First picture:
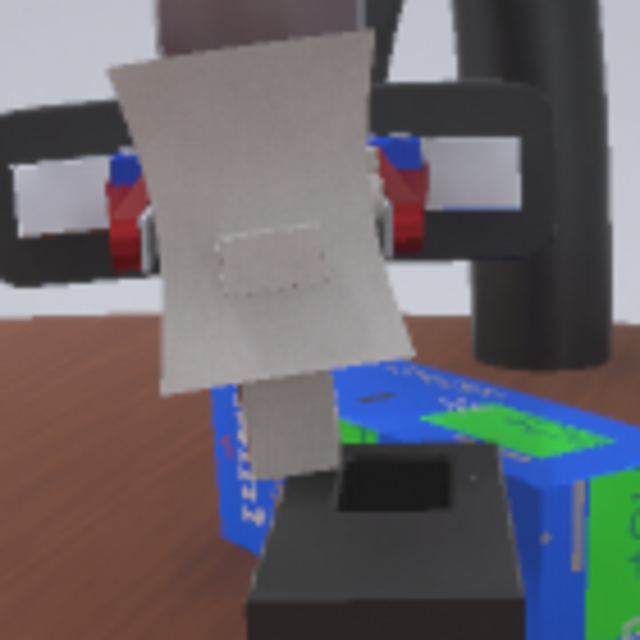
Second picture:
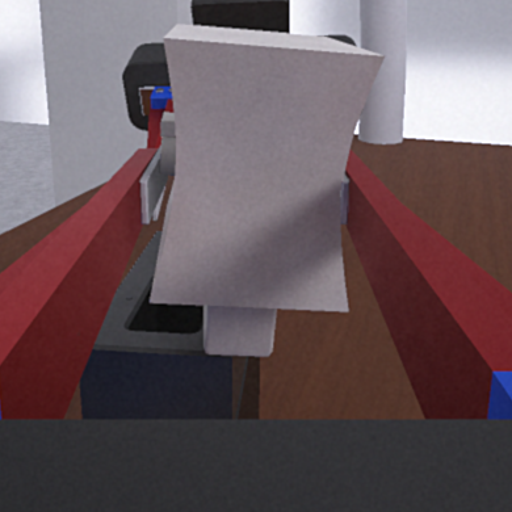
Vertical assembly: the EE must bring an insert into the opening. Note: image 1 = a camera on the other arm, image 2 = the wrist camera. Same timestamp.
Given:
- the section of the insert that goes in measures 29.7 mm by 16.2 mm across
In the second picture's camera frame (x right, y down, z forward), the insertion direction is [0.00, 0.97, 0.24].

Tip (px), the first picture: (292, 453)
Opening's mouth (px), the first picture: (395, 479)
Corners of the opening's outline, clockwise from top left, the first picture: (345, 455), (448, 453), (451, 508), (334, 510)
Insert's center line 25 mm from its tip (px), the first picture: (272, 320)
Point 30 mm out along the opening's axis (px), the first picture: (390, 309)
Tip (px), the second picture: (235, 323)
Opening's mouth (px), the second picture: (174, 300)
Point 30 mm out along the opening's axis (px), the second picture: (171, 200)
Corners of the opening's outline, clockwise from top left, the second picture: (156, 274), (216, 277), (196, 332), (125, 328)
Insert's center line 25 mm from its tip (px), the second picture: (243, 233)
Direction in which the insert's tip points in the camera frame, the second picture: [-0.09, 0.97, 0.25]
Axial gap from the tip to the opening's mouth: 1 mm
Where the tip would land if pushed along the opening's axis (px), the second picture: (235, 328)
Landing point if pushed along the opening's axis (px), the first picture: (292, 460)

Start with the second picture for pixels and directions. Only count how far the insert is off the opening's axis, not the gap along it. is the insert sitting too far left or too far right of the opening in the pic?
too far right

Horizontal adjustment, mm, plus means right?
-16 mm

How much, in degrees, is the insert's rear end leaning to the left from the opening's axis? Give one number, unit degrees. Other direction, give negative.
-4.9

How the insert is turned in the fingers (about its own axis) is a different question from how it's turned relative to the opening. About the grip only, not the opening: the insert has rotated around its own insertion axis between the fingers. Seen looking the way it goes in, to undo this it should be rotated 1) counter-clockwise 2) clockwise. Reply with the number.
2

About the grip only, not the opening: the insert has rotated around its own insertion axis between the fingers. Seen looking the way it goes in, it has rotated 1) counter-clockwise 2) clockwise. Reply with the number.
1

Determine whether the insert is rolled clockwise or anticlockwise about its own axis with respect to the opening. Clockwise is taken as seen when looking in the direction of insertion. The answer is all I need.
Anticlockwise

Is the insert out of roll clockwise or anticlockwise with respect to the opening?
Anticlockwise

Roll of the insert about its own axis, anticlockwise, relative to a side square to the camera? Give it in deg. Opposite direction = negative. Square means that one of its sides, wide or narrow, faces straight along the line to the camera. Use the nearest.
5.6

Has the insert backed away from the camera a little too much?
No

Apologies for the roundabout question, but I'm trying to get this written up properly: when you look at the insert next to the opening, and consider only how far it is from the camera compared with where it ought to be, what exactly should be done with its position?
Move it farther from the camera
